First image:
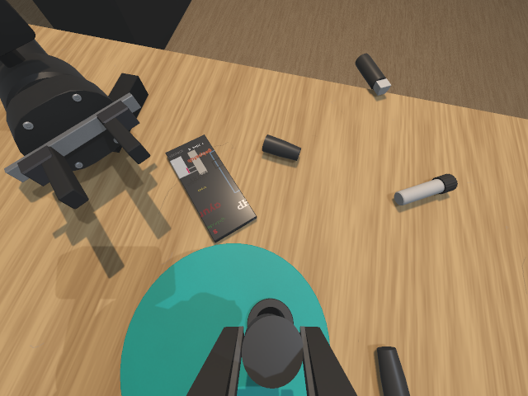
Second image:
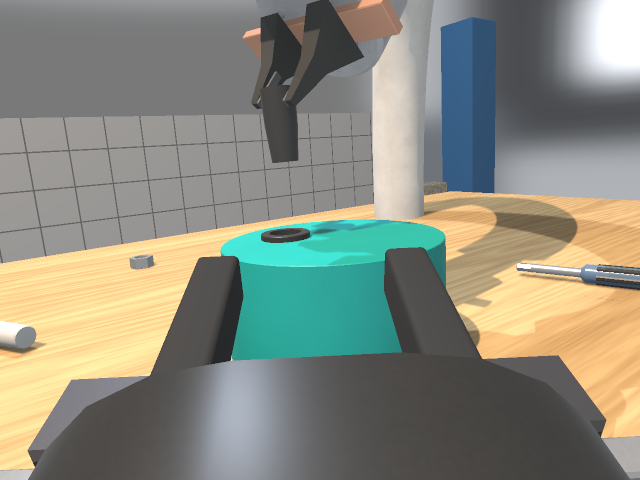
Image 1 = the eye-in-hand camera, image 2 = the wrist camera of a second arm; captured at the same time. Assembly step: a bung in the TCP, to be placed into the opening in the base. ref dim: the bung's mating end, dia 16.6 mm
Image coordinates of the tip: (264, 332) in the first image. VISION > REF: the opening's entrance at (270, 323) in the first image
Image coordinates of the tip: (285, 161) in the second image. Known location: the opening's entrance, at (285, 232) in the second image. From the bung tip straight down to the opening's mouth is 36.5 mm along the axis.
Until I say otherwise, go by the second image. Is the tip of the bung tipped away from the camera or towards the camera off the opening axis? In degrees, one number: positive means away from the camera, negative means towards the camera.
-2
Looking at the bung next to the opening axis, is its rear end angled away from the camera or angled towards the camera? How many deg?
Away, 2°
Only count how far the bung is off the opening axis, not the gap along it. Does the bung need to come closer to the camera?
No.
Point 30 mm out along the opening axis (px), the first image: (273, 330)
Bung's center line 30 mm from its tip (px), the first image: (271, 346)
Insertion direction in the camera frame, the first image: [-0.05, 0.39, 0.92]
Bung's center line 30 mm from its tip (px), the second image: (278, 100)
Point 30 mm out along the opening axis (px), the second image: (280, 174)
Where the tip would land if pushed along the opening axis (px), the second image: (290, 232)
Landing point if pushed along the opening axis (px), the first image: (263, 324)
